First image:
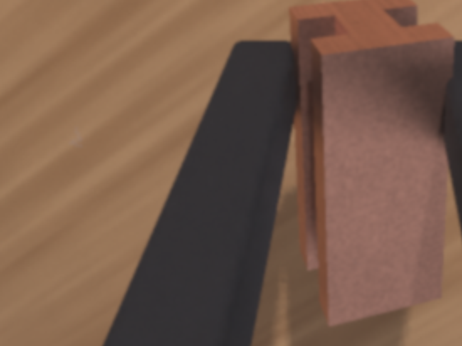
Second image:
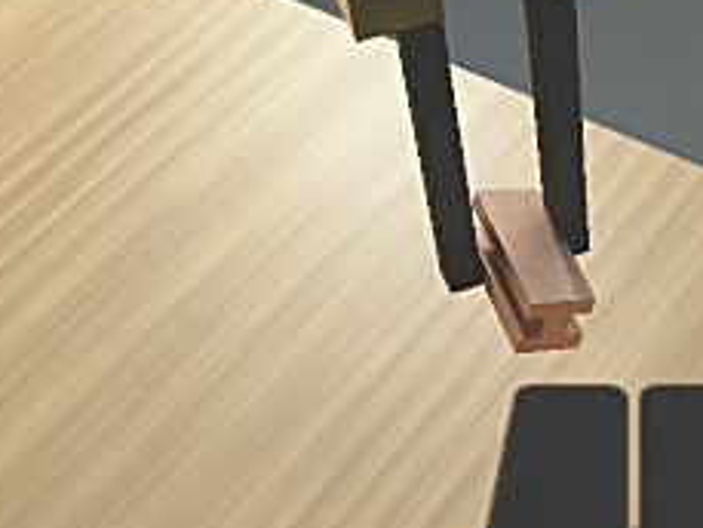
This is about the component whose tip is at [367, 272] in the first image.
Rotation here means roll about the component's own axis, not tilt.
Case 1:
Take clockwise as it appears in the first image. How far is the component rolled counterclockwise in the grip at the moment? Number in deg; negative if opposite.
19
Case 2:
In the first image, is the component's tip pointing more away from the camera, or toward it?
away
